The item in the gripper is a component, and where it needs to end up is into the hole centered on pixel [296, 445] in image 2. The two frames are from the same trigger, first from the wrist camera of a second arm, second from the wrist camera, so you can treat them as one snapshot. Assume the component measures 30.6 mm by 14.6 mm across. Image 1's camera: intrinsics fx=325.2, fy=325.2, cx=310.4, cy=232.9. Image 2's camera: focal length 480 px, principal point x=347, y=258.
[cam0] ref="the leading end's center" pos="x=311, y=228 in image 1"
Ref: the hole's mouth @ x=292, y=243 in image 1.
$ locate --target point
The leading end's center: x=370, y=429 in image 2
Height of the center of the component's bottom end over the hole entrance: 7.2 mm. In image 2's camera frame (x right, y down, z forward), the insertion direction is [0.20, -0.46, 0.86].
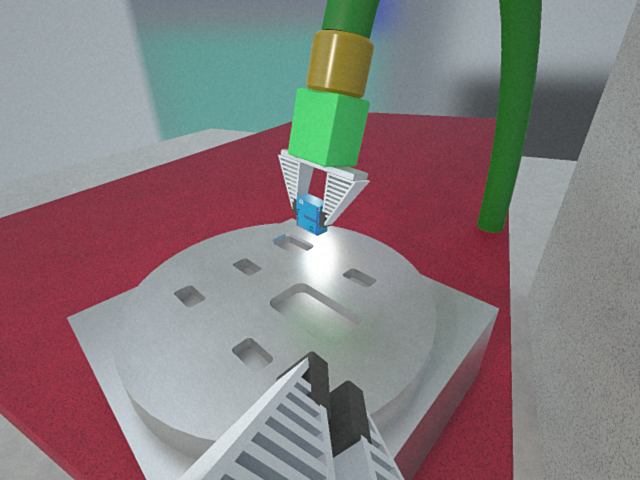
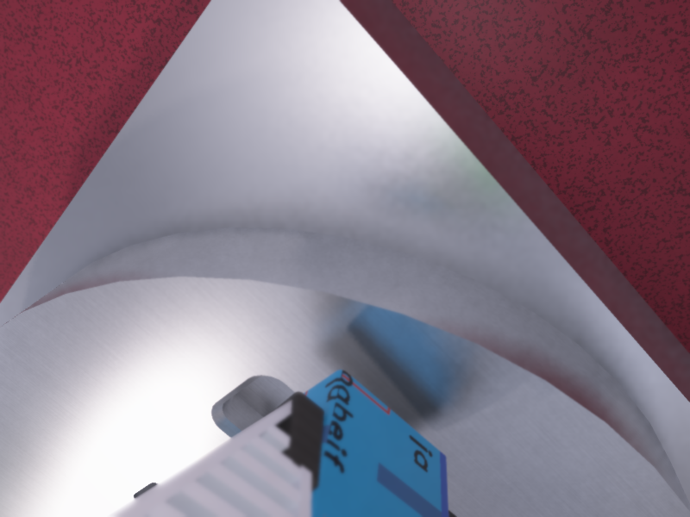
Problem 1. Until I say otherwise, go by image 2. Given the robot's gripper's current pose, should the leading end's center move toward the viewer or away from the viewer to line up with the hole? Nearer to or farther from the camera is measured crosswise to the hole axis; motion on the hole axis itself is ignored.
away
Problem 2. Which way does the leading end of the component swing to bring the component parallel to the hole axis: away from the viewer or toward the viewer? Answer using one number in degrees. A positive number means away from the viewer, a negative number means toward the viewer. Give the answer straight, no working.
1
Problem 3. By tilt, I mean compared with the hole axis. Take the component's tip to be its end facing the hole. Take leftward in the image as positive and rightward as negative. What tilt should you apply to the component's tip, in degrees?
-4°
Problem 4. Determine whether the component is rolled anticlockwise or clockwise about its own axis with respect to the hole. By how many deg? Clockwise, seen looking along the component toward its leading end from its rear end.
0 degrees
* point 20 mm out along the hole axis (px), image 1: x=291, y=225
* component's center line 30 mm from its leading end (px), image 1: x=312, y=201
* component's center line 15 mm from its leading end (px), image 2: x=361, y=498
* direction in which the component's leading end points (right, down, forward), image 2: [0.14, -0.49, 0.86]
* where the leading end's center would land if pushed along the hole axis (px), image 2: x=375, y=403
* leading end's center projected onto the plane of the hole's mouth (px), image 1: x=311, y=234
